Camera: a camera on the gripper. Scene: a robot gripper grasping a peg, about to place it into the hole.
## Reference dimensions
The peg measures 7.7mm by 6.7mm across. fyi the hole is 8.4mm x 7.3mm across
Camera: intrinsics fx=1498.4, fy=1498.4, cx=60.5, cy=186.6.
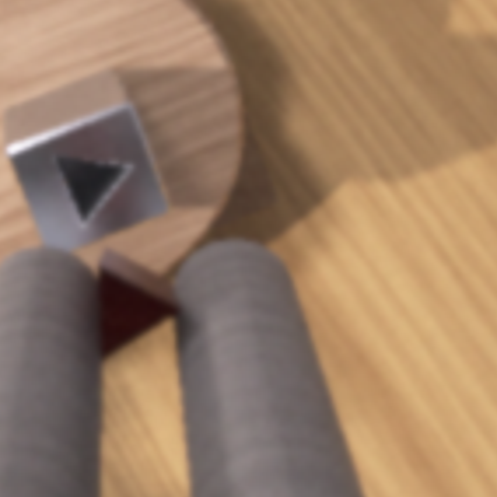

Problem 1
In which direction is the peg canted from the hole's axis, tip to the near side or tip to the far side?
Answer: far side

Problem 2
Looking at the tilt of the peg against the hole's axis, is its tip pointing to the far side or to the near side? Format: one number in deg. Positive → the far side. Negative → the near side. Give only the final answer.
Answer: 16

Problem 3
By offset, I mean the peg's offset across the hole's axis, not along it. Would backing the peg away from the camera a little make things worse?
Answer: Yes

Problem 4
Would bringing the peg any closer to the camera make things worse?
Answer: No

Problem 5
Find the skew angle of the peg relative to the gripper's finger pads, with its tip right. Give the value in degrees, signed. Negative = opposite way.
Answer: 0

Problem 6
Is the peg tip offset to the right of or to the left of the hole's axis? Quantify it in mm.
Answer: right, 1.2 mm

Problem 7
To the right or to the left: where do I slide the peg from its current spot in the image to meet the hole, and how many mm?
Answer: To the left, 1.2 mm

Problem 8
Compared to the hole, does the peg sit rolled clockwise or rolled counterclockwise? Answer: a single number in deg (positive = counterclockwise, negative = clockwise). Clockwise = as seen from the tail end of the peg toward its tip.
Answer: -19

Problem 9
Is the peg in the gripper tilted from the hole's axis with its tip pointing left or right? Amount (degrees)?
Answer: right, 1°
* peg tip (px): (129, 282)
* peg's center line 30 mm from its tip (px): (128, 304)
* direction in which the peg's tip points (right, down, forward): [0.05, 0.00, 1.00]

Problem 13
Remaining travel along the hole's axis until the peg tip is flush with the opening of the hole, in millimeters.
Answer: Hard to tell when looking along the axis: probably 0 to 16 mm. A look from the side would settle it.
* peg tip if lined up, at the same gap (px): (96, 208)
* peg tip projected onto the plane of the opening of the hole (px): (120, 253)
